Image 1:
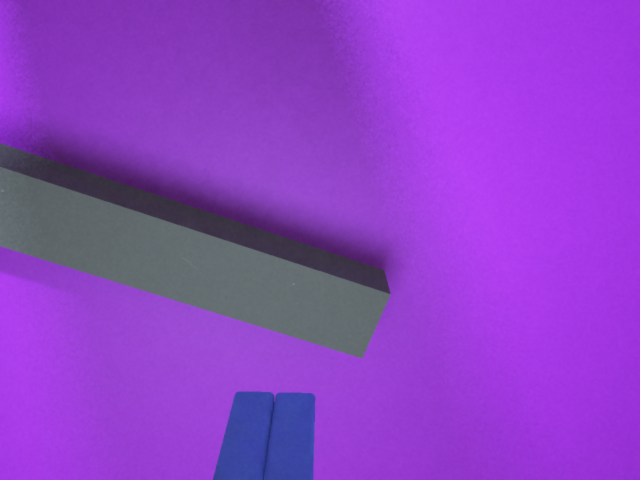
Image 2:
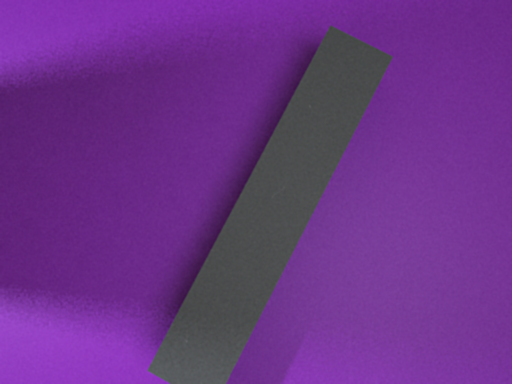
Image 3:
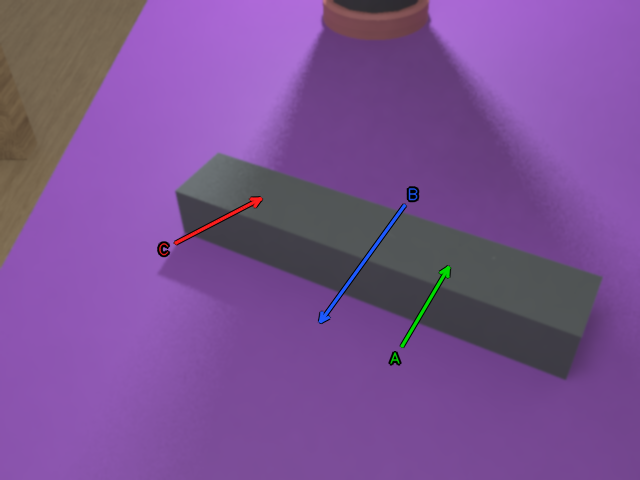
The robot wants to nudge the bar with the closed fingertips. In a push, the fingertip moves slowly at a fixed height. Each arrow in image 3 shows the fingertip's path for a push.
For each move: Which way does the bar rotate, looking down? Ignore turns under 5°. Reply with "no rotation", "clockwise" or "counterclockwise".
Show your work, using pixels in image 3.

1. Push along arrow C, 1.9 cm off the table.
Center of mass: (370, 252)
Path: (175, 242) to (260, 198)
Looking along the push, its line passes 6.9 cm left of the center of mass.
Pushing on the left turns it clockwise.
Answer: clockwise
